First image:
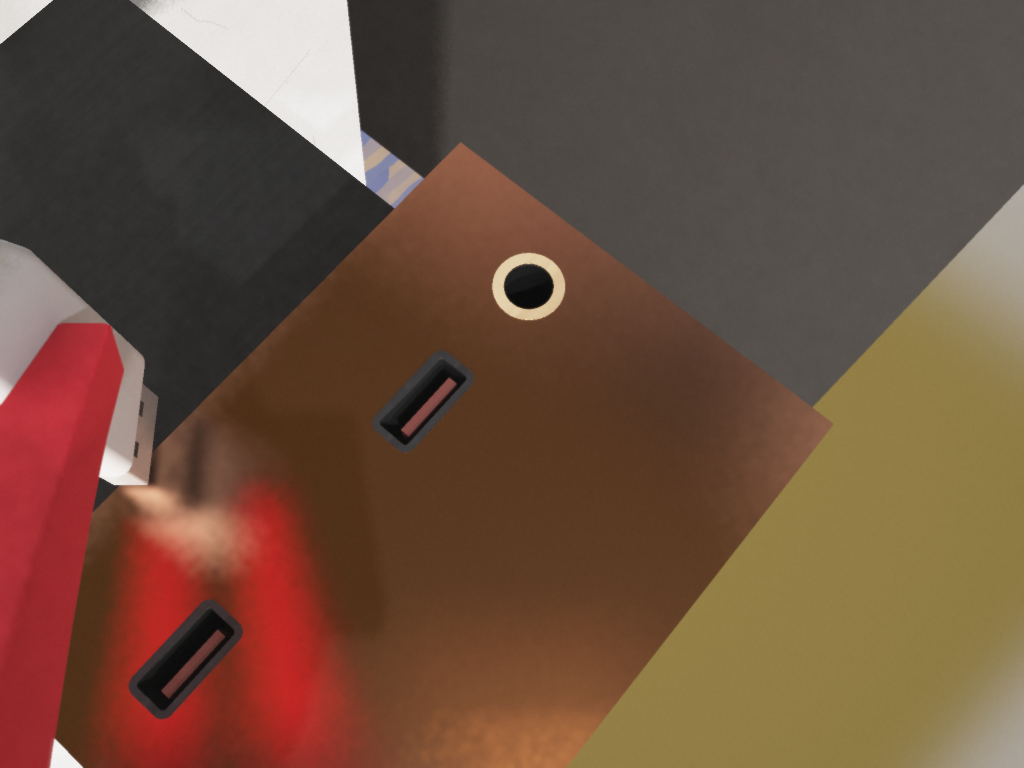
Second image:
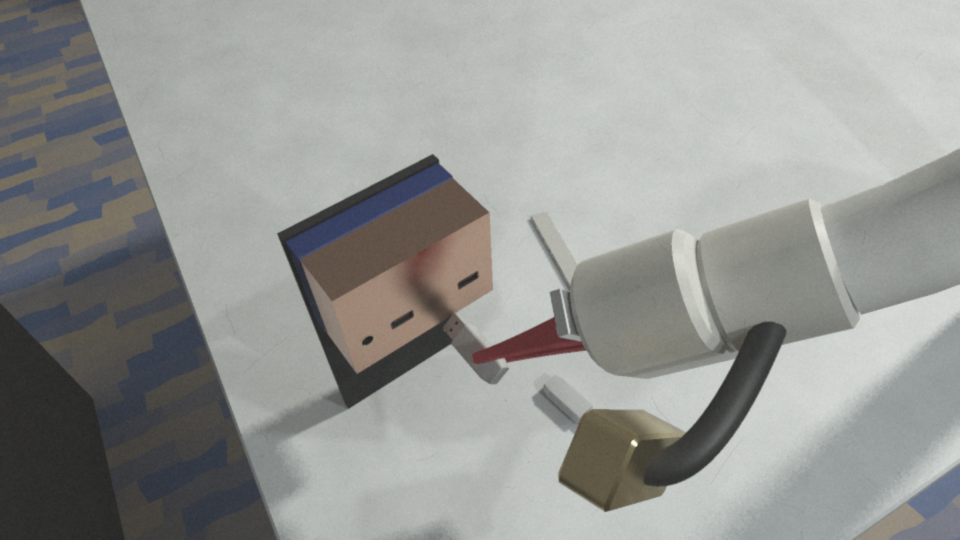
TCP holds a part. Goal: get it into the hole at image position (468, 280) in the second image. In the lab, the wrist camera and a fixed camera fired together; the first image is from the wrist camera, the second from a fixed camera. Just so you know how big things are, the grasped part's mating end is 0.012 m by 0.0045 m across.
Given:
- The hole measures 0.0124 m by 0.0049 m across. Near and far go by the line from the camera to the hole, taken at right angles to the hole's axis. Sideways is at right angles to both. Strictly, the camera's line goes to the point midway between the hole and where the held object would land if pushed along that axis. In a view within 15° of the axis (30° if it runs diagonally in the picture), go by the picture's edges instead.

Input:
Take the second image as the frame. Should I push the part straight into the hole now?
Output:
Not yet. Twist the part 40° clockwise, as seen from its tail end. Shift the part 22.8 mm to the right and 17.5 mm nearer to the camera. Then push it straight in.
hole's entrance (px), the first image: (186, 658)
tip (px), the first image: (136, 440)
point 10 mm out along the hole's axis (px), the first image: (157, 654)
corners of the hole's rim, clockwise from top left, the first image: (208, 605), (236, 632), (163, 712), (135, 685)
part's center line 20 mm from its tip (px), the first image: (69, 392)
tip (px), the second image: (450, 320)
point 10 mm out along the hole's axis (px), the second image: (478, 291)
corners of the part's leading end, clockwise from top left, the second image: (454, 312), (458, 313), (446, 328), (442, 328)
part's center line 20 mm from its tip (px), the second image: (470, 343)
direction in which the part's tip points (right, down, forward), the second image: [-0.59, -0.61, 0.53]
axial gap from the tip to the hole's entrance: 1.1 mm
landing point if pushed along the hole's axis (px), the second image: (449, 319)
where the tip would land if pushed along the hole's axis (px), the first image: (139, 442)

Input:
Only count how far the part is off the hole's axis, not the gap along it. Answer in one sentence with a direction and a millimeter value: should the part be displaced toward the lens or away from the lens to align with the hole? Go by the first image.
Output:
It should be displaced 18.9 mm toward the lens.

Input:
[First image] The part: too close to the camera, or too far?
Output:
Too far
